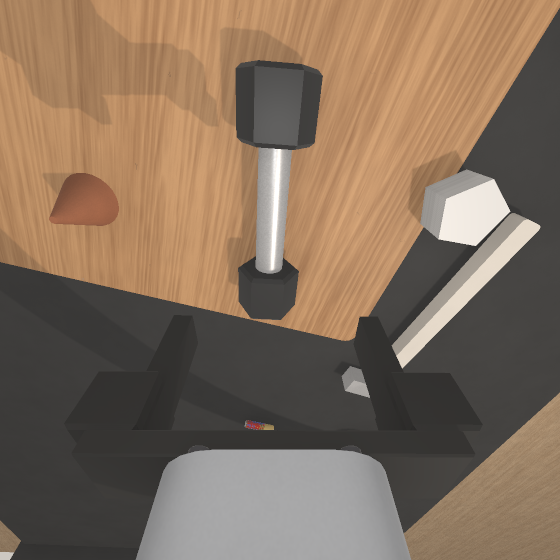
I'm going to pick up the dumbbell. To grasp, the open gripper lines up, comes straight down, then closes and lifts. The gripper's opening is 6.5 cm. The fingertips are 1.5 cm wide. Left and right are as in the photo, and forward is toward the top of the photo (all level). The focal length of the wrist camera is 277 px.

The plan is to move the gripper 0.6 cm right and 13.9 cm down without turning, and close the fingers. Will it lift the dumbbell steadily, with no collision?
Yes.

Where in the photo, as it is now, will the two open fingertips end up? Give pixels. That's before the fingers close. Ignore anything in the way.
(244, 213) and (323, 214)

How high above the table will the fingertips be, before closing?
1.9 cm

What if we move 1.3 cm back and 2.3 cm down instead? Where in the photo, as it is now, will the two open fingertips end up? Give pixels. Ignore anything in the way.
(211, 317) and (341, 318)

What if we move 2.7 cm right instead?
(261, 329) and (421, 330)

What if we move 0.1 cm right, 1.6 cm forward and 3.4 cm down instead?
(211, 254) and (347, 256)

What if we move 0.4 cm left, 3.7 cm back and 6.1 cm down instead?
(222, 307) and (320, 308)

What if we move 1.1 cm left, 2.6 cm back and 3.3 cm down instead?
(198, 323) and (315, 324)

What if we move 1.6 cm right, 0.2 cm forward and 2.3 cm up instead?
(224, 372) and (420, 373)

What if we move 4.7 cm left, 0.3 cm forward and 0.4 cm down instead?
(81, 317) and (240, 318)
